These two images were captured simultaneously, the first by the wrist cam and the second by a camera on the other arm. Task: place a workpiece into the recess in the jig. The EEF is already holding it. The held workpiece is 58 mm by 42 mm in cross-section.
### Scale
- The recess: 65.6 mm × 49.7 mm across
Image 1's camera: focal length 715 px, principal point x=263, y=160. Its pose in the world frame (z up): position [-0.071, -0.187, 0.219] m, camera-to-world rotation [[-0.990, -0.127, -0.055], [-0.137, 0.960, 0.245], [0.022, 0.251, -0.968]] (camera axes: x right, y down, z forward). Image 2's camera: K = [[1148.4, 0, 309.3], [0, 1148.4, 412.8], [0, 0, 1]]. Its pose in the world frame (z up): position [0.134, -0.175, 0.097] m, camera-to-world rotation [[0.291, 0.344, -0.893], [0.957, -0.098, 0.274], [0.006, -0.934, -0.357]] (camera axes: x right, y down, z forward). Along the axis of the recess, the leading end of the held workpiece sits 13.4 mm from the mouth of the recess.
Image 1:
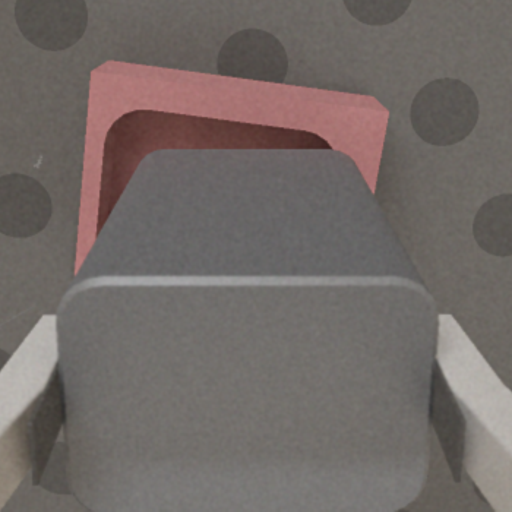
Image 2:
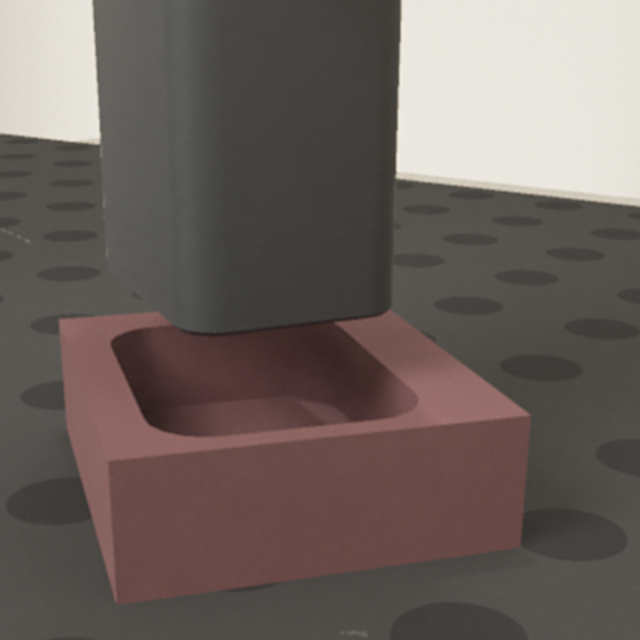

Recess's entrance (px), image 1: x=216, y=205
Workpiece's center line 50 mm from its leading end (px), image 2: x=237, y=20
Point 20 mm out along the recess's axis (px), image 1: x=212, y=229
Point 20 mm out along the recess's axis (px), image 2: x=252, y=266
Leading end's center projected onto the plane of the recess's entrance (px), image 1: x=247, y=209
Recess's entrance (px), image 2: x=254, y=367
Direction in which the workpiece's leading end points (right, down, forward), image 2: [-0.01, 0.93, 0.36]
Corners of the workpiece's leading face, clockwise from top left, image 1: x=139, y=151, x=356, y=152, x=350, y=294, x=144, y=295
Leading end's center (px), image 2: x=241, y=289
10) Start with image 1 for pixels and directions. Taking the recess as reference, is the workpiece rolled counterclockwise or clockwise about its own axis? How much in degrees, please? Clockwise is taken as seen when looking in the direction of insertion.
Counterclockwise, 8°
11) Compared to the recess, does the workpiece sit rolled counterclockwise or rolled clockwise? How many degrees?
Counterclockwise, 8°
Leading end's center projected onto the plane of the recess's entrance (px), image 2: x=242, y=353
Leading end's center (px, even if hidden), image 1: x=247, y=225
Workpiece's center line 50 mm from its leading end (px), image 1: x=248, y=310
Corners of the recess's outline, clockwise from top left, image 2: x=103, y=330, x=325, y=313, x=438, y=413, x=155, y=443
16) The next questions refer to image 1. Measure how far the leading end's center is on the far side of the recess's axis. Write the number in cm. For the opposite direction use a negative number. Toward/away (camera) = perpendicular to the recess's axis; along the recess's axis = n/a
0.06
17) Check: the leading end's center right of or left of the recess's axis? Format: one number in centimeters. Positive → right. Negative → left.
0.90
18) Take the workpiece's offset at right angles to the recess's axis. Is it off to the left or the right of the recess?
right
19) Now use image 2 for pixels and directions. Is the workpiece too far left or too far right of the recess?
left
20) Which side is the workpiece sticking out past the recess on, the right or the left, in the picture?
left
